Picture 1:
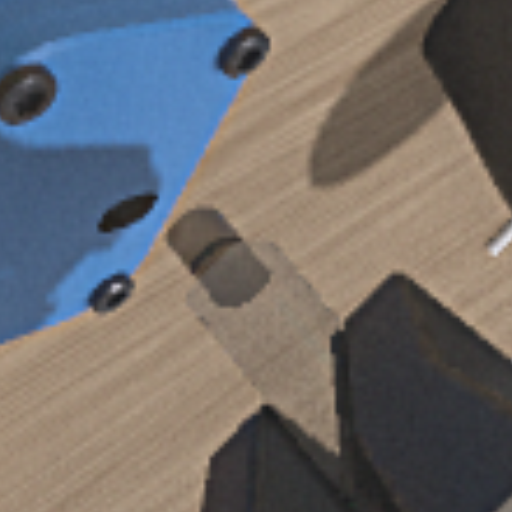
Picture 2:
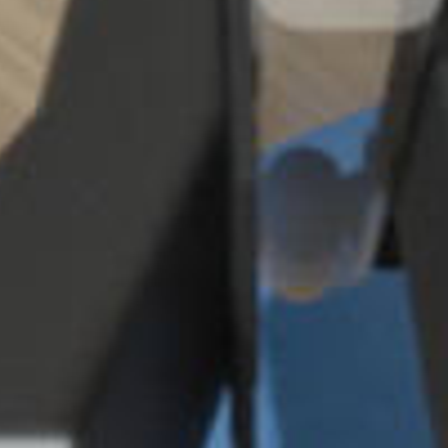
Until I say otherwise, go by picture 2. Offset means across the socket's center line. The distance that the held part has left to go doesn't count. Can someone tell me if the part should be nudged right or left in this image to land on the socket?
It should be nudged right.
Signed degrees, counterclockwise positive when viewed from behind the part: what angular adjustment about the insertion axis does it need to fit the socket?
+23
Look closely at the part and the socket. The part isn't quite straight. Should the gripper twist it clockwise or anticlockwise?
anticlockwise
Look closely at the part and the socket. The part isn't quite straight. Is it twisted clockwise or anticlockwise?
clockwise
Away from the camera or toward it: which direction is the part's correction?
Away from the camera.
